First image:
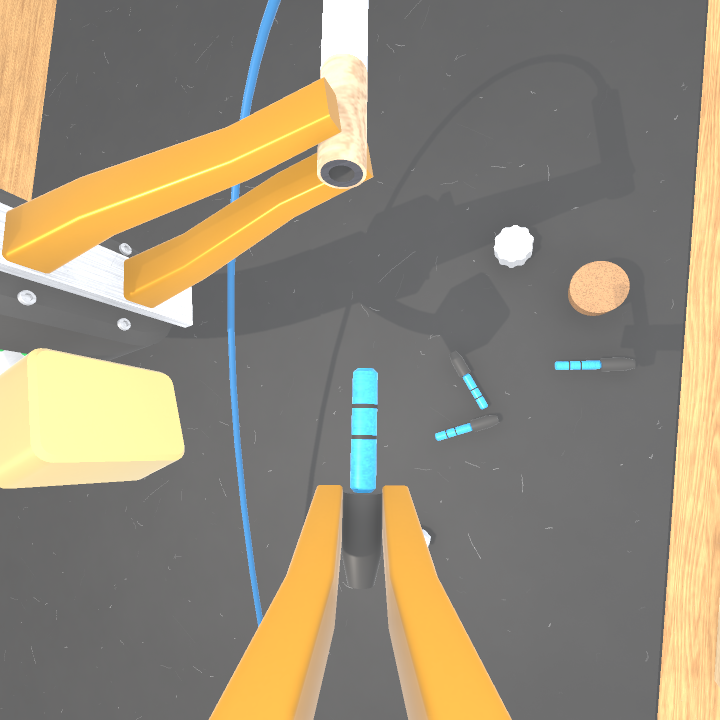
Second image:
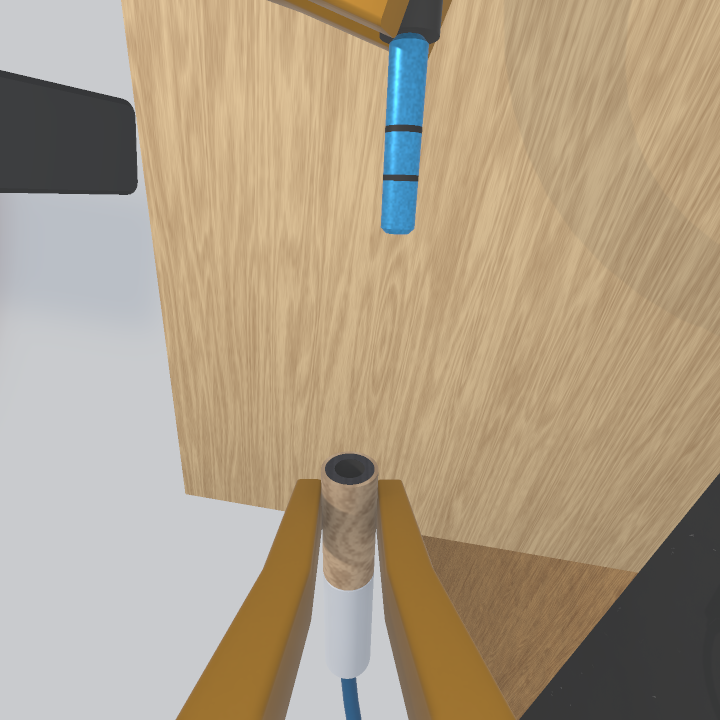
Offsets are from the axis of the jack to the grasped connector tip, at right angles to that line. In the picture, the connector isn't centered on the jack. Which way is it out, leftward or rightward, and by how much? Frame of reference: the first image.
Rightward, 7.0 mm
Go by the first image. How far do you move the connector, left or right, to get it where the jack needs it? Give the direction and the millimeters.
7.0 mm left
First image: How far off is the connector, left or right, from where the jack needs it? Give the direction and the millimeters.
7.0 mm right
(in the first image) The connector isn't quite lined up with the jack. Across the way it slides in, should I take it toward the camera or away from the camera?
toward
